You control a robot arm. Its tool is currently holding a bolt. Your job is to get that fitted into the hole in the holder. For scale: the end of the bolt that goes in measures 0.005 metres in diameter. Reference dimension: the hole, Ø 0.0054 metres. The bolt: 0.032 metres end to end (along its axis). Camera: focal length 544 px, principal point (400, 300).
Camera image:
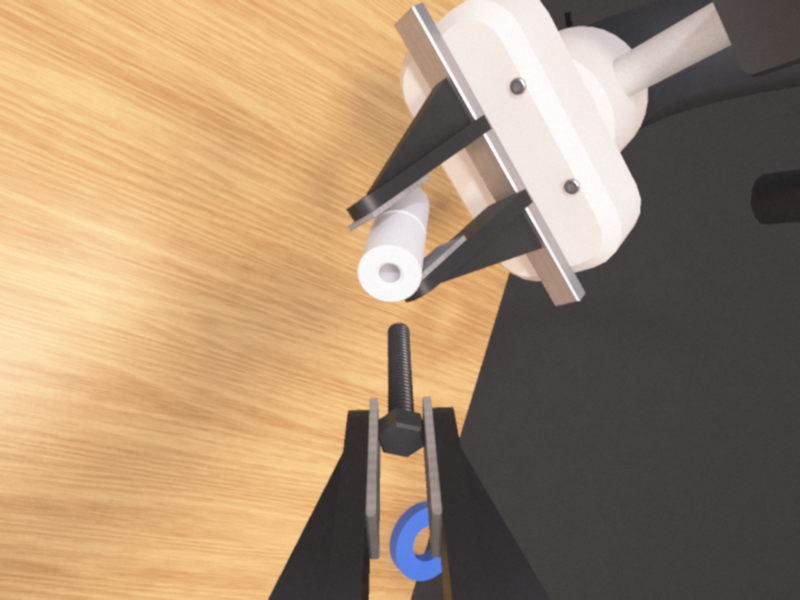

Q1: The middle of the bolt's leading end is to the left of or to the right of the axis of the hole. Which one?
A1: right
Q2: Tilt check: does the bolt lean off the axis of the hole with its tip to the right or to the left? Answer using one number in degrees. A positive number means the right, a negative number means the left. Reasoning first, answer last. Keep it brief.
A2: Tip at (398, 330)
30 mm back along its center line: (401, 432)
If it were straight, that would be at (382, 428)
The difference has a component of 19.5 px to the right
At about 5.71 px/mm, that's 19.5 / 5.71 = 3.4 mm
Its back end leans asin(3.4 / 30) = 7° that way, so its tip points to the left
So: -7
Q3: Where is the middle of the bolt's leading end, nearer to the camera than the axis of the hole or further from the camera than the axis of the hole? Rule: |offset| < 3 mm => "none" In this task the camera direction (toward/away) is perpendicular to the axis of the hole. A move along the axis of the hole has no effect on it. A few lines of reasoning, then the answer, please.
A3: Tip at (398, 330), hole at (389, 275)
Gap along the axis ≈ 14.4 mm
Pushed straight in, it lands at (403, 297)
Its miss has a component of 19.2 px further from the camera
Scale that way ≈ 3.57 px/mm
Offset = 19.2 / 3.57 = 5.4 mm
So: further
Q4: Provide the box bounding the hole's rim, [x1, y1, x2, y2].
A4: [378, 265, 400, 285]
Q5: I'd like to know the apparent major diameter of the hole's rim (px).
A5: 22
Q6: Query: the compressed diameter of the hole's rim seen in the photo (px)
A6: 19
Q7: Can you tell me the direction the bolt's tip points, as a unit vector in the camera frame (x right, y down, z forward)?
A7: [-0.02, -0.55, 0.84]
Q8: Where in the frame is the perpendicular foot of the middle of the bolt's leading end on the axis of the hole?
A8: (382, 307)
